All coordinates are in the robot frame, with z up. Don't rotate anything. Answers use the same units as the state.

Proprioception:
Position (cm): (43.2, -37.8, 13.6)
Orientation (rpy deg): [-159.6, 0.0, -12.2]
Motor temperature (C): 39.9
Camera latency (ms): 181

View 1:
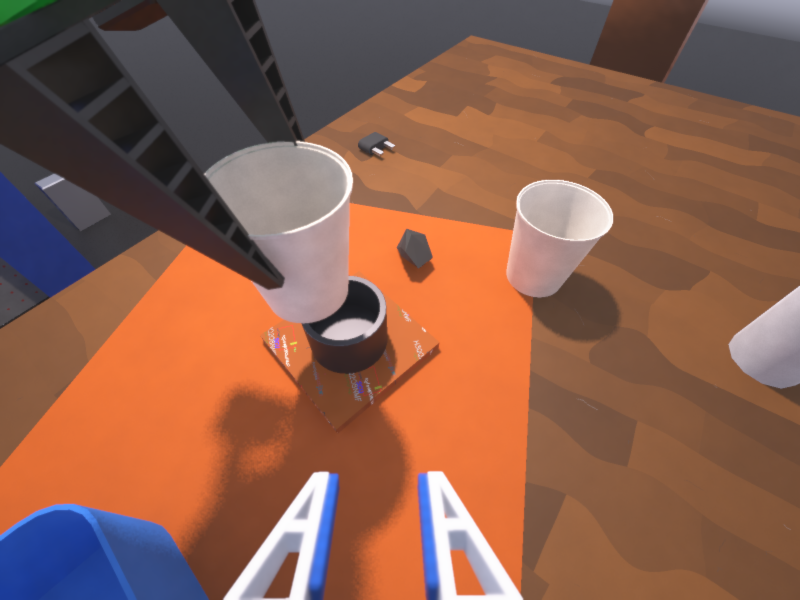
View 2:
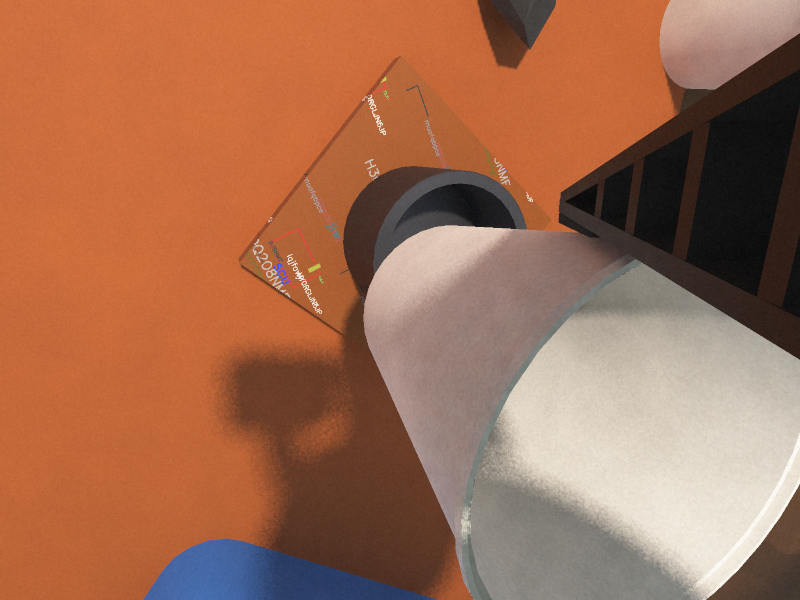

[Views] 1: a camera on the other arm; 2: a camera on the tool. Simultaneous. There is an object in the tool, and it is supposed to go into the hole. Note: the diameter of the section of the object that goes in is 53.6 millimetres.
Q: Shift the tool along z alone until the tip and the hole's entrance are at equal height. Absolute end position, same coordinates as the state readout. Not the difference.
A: (43.2, -37.8, 10.6)

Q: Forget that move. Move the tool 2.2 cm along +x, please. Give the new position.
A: (45.4, -37.8, 13.6)
